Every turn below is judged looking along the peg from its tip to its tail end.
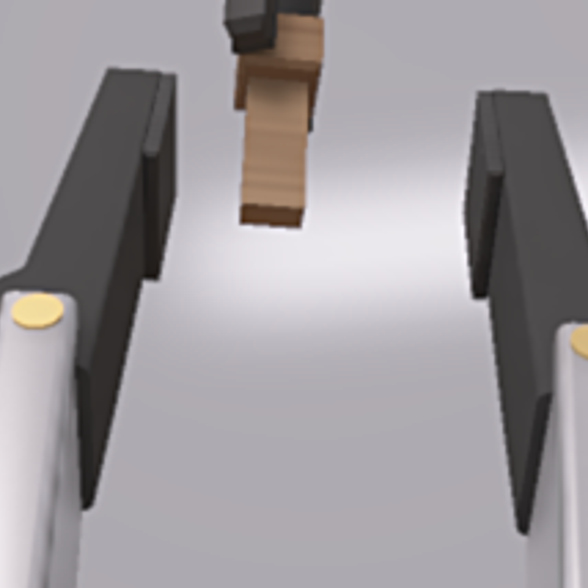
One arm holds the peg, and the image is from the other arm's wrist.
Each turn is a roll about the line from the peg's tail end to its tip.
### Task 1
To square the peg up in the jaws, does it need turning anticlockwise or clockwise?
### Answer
Anticlockwise
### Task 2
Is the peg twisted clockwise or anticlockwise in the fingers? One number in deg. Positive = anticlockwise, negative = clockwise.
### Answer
-22
